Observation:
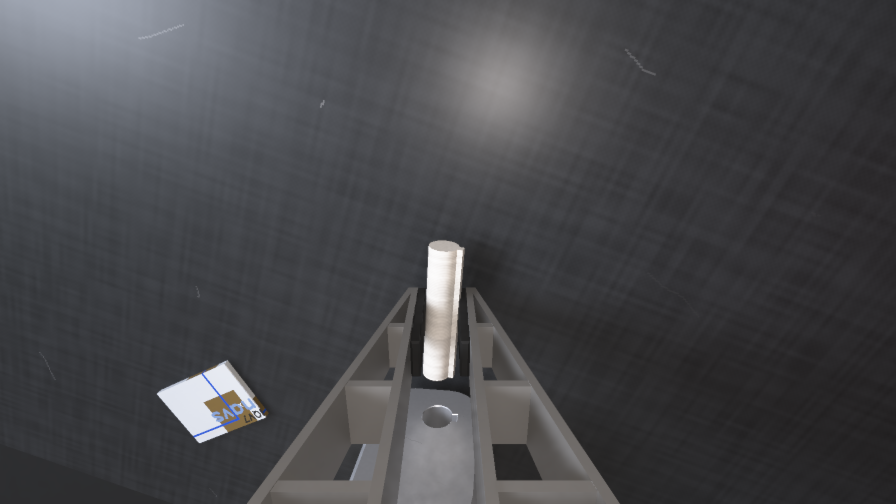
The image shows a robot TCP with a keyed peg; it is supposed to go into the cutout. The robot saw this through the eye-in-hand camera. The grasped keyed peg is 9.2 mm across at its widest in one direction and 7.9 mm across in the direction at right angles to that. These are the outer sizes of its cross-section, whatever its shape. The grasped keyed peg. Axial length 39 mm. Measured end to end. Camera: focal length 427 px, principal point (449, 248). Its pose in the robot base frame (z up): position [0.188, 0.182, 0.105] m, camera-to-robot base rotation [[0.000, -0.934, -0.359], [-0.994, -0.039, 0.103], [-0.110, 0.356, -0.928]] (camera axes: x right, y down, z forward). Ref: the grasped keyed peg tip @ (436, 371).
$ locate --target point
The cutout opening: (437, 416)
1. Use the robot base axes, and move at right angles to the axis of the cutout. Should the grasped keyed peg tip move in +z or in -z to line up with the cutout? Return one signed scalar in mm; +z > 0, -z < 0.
8.4
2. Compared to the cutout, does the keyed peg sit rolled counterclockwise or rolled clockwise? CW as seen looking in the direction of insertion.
clockwise
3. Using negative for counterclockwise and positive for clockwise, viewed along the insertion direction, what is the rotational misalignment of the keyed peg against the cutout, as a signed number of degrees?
+10°
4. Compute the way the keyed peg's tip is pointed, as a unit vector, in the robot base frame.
[-1.00, 0.06, 0.00]
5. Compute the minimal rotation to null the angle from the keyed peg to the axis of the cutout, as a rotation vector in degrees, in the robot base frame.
[0, 0, 4]
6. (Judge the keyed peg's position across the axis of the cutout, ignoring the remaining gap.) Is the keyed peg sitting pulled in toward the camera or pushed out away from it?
Pushed out away from the camera, 8.5 mm.
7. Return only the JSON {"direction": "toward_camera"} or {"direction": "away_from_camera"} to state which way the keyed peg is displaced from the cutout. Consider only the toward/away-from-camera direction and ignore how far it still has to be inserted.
{"direction": "away_from_camera"}
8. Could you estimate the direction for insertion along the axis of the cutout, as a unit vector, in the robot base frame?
[-1.00, 0.00, 0.00]
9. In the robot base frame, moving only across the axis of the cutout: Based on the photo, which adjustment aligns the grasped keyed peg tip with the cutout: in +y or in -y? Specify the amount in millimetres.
-y, 1.3 mm
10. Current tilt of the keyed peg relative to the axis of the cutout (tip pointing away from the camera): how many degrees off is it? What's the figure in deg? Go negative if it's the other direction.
1
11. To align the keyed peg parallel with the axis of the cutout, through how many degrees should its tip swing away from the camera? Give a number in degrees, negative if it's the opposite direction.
-1
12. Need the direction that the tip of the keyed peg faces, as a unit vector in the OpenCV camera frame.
[-0.06, 0.93, 0.37]
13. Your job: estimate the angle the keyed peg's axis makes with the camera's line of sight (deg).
52°
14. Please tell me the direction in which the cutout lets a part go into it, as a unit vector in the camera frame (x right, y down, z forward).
[0.00, 0.93, 0.36]
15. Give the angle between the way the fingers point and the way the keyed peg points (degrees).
89°
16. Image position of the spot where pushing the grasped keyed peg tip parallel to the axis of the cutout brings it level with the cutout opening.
(436, 395)
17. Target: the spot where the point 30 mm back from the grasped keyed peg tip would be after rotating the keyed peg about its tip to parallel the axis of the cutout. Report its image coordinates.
(435, 278)
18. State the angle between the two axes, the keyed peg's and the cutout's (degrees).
4°
